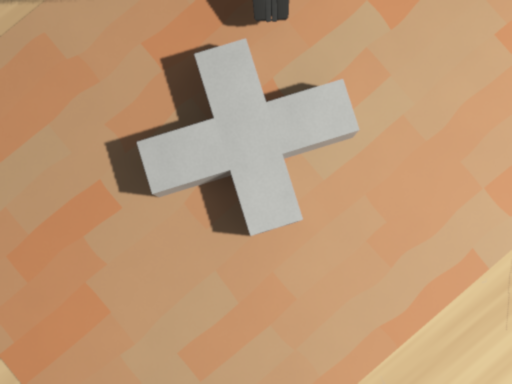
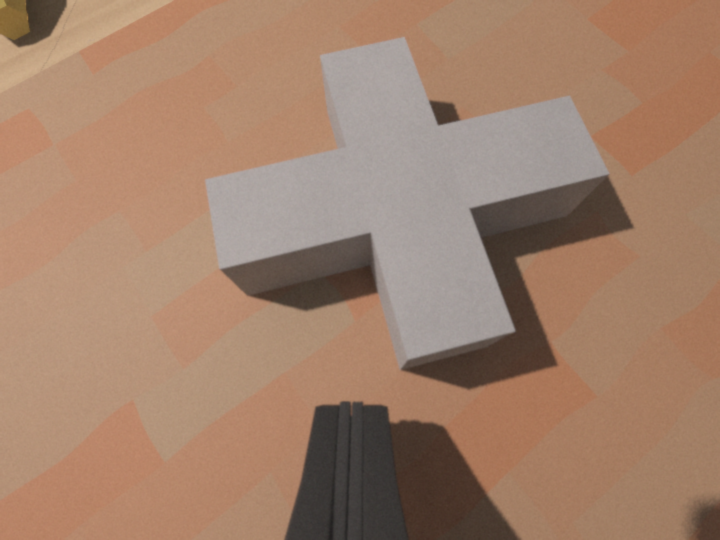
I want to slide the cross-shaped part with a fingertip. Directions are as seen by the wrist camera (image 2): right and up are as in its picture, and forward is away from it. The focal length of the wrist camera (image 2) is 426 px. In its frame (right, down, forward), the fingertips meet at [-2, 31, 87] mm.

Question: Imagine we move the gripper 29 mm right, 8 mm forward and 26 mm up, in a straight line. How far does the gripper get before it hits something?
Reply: About 12 mm

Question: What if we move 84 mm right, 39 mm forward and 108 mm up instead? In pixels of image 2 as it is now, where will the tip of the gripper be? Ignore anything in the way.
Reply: [637, 10]

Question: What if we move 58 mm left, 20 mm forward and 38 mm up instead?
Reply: [123, 244]

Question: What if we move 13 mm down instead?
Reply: [352, 488]

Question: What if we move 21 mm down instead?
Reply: [352, 525]

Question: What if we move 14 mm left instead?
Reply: [282, 423]
